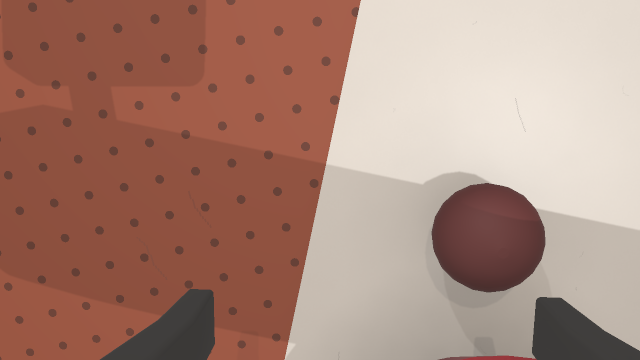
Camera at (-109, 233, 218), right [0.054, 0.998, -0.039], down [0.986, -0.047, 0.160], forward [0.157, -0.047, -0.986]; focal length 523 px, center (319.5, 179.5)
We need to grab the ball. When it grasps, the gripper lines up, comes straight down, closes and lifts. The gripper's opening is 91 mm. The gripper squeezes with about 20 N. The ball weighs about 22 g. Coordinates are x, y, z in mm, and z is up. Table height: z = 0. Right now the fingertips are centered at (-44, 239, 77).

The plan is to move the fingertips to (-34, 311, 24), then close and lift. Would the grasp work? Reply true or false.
false

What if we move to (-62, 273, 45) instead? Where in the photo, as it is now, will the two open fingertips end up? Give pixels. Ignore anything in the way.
(329, 226) and (601, 231)

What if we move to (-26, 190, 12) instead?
(138, 300) and (355, 305)
